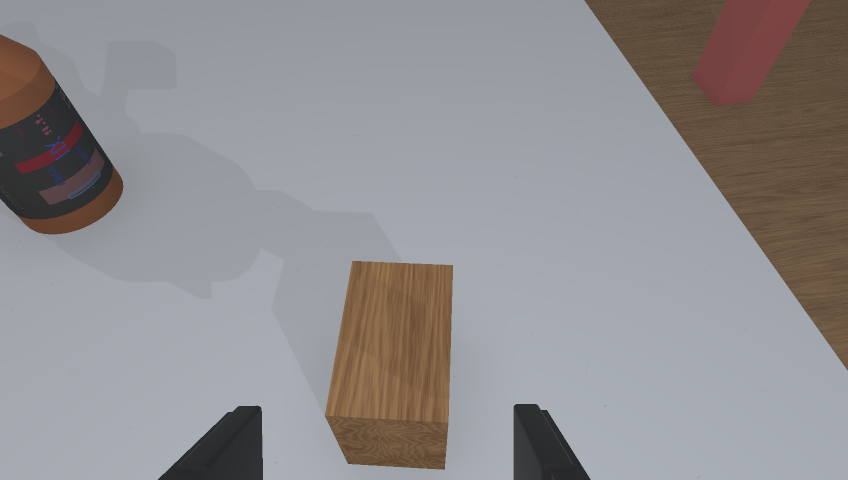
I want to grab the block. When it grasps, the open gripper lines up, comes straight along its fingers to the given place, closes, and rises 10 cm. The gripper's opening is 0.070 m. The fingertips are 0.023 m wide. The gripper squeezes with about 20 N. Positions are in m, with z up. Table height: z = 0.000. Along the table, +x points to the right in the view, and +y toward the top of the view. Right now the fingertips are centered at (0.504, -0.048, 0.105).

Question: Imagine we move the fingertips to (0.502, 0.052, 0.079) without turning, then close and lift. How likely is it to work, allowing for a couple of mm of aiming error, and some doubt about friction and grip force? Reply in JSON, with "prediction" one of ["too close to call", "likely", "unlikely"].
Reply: {"prediction": "unlikely"}
